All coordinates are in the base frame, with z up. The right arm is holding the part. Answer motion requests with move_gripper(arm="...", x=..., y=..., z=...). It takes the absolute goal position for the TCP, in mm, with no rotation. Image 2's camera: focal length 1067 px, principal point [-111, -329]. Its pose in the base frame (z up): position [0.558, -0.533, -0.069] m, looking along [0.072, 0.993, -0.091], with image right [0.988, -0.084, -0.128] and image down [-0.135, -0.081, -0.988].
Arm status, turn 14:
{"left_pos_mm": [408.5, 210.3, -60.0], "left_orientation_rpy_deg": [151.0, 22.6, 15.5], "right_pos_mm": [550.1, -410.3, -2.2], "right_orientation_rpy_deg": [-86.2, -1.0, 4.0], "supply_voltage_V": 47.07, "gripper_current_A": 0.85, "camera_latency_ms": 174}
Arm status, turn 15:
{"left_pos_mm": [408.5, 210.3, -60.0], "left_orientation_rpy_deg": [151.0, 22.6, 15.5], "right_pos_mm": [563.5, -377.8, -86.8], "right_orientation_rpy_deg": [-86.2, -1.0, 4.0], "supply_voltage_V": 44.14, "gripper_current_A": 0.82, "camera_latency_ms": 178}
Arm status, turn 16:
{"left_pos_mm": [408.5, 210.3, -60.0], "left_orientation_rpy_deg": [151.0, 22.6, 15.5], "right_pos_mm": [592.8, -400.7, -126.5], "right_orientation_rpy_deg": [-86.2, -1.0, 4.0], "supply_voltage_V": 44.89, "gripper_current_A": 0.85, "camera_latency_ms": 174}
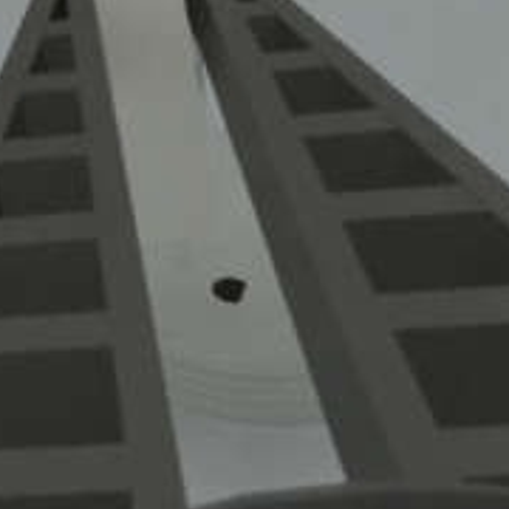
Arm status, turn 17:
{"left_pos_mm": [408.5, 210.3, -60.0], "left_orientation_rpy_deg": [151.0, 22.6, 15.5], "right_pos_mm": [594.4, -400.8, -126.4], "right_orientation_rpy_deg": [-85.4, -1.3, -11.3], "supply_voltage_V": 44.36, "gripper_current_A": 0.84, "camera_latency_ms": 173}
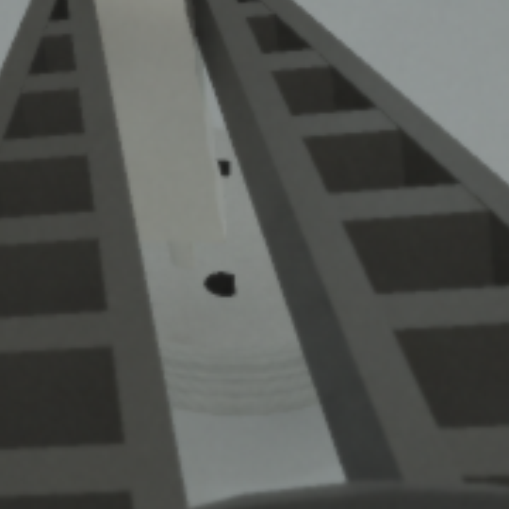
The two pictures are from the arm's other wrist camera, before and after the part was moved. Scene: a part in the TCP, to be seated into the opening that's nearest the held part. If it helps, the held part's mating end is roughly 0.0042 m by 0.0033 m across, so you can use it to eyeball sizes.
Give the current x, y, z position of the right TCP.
[594.4, -400.8, -126.4]

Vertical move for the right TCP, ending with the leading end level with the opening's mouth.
move_gripper(arm="right", x=594.4, y=-400.8, z=-132.7)
